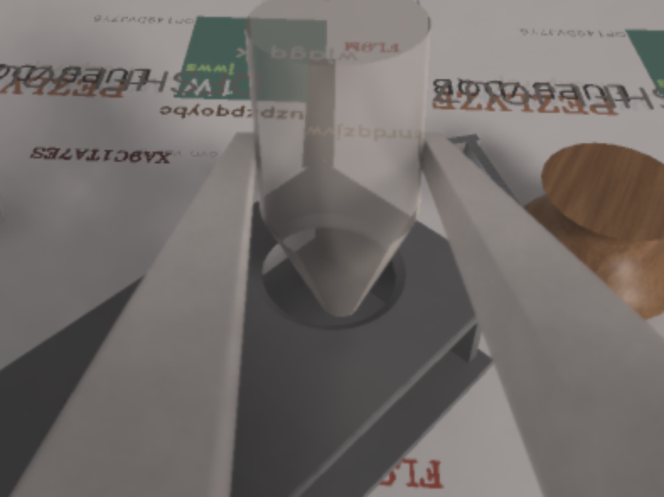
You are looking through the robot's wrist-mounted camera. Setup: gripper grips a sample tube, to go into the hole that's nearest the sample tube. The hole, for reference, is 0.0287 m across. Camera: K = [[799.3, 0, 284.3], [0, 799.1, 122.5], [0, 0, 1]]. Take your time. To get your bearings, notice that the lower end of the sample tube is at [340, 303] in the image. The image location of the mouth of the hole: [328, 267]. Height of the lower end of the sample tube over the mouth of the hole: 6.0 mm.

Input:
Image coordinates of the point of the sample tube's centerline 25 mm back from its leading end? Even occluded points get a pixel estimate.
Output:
[339, 202]

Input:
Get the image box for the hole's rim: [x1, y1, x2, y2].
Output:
[261, 220, 396, 321]

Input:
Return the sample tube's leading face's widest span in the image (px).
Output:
36

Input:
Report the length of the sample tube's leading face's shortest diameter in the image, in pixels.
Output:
27

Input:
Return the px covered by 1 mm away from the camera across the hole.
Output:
3.5

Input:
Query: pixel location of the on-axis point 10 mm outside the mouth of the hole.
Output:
[330, 234]

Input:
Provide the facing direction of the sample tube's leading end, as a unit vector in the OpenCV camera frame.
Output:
[0.05, 0.84, 0.55]

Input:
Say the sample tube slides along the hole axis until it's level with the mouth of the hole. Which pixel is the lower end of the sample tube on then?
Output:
[338, 323]

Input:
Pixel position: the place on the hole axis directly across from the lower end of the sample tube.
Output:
[329, 247]

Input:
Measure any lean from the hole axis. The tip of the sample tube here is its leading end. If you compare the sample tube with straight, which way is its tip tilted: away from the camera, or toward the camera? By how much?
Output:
Toward the camera, 4 degrees

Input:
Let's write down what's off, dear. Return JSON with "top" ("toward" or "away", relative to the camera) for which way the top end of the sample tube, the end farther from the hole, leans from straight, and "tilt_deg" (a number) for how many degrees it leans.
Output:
{"top": "away", "tilt_deg": 4}

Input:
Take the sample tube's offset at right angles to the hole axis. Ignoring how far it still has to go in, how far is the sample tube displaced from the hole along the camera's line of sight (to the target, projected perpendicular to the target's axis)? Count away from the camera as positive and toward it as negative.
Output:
-14 mm

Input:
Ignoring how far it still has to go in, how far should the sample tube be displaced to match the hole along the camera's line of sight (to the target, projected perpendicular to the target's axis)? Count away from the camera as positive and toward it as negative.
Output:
+14 mm

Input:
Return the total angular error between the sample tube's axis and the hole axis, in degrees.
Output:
5
